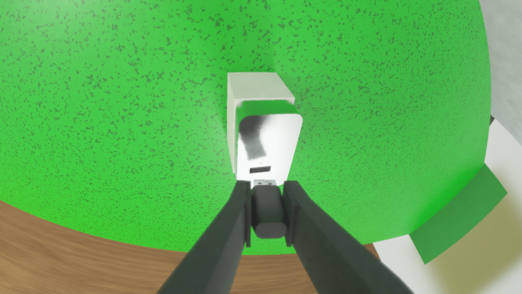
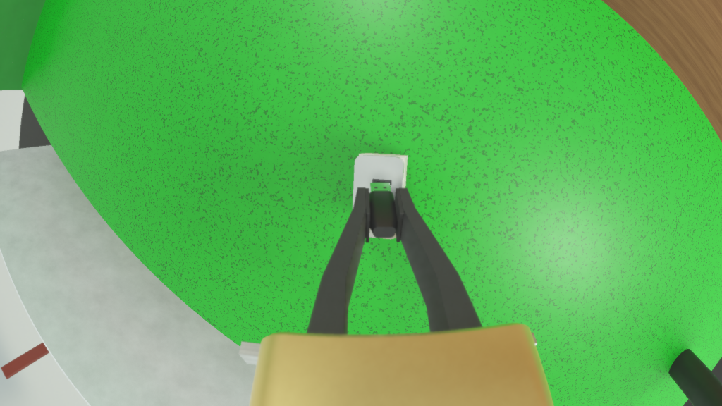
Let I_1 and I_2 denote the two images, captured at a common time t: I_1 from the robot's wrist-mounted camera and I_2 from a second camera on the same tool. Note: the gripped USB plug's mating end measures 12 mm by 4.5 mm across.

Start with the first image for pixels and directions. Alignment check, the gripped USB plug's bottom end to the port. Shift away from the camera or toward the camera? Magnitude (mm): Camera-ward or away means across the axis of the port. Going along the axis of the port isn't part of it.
0 mm
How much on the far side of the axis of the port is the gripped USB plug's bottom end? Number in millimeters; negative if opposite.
0
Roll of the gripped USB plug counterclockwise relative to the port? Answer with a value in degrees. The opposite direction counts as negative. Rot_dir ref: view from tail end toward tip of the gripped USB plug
0
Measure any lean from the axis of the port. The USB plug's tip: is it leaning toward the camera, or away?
away
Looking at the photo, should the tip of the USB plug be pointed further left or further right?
It should be pointed further left.
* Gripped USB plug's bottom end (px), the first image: (264, 182)
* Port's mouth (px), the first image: (260, 169)
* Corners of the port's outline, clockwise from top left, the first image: (249, 167), (271, 165), (270, 171), (249, 173)
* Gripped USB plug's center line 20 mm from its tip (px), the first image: (266, 201)
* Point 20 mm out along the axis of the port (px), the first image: (268, 198)
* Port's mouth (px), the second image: (381, 183)
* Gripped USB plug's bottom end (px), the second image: (379, 185)
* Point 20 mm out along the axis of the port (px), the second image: (377, 187)
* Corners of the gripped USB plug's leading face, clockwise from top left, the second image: (370, 182), (389, 182), (389, 188), (369, 188)
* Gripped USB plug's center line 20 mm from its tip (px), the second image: (381, 205)
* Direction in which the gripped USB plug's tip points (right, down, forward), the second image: [0.00, -0.61, 0.79]
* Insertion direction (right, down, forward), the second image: [0.20, -0.19, 0.96]
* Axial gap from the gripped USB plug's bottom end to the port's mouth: 10 mm
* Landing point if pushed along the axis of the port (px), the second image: (381, 183)
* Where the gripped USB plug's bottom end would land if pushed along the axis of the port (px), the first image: (260, 169)
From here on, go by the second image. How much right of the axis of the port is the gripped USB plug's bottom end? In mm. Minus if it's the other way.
0
